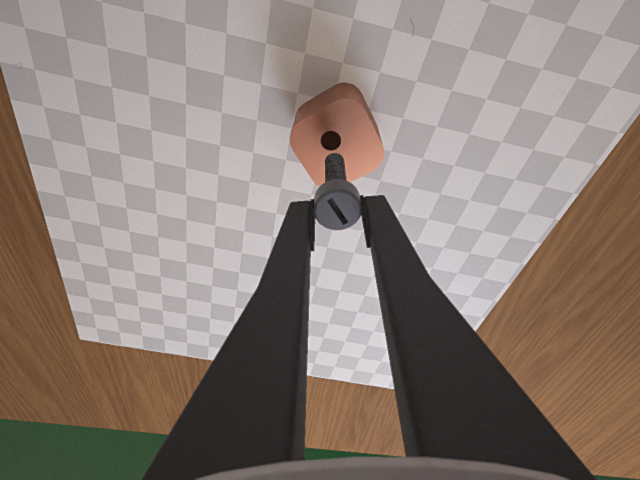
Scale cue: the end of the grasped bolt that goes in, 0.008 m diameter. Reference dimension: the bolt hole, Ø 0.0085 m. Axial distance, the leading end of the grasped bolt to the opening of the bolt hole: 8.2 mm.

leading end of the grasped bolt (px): (334, 161)
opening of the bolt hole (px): (330, 140)
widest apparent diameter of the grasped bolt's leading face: 19 px
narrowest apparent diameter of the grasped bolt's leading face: 18 px
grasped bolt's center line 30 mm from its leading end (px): (336, 198)
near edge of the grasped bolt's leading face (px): (334, 152)
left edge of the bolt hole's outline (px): (320, 140)
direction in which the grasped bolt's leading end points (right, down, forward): [0.01, -0.58, 0.81]
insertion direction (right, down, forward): [0.03, -0.60, 0.80]
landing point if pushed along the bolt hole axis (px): (334, 153)
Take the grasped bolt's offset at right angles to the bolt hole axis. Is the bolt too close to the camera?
No.
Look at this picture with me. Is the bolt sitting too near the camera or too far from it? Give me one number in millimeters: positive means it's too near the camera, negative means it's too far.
-5.4 mm
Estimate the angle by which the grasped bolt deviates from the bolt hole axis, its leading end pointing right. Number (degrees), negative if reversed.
-2
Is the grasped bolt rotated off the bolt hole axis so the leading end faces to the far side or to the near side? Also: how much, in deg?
far side, 1 degree
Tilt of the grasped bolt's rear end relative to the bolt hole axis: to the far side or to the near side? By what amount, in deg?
near side, 1 degree
